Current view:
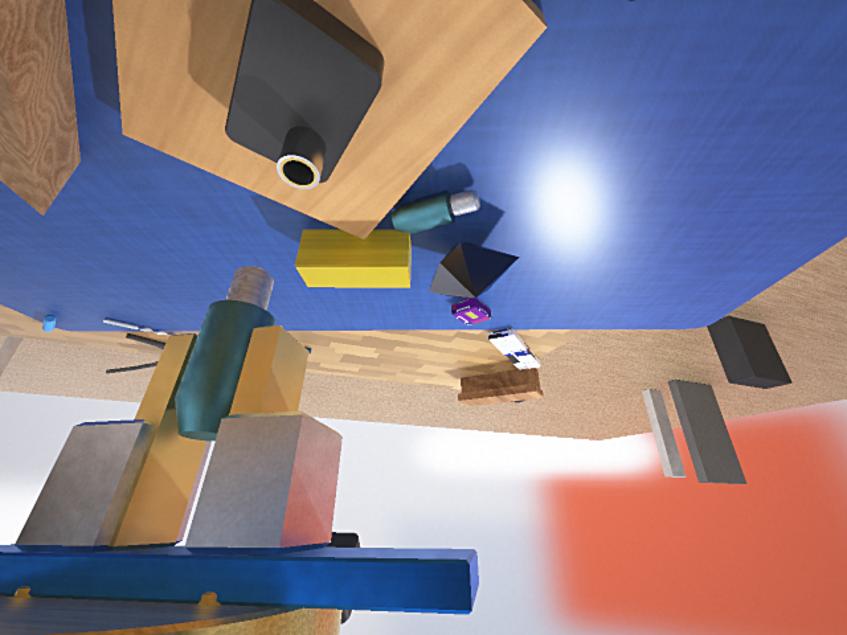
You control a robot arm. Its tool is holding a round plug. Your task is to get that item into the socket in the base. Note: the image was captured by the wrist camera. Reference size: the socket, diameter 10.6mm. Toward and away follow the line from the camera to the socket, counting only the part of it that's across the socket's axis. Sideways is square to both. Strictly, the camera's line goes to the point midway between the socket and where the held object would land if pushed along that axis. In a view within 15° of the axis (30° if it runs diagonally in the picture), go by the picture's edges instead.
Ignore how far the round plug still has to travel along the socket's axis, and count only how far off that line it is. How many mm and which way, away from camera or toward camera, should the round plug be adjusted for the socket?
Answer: 2.1 mm away from the camera.
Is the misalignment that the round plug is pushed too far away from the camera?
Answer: No
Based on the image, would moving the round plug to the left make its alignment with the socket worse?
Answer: Yes
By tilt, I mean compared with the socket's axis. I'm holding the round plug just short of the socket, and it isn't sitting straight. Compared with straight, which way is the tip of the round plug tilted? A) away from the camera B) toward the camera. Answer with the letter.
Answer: A
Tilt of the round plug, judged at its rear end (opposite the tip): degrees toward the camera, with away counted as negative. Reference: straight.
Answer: 3.5°
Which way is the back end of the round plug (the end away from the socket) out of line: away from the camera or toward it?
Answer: Toward it
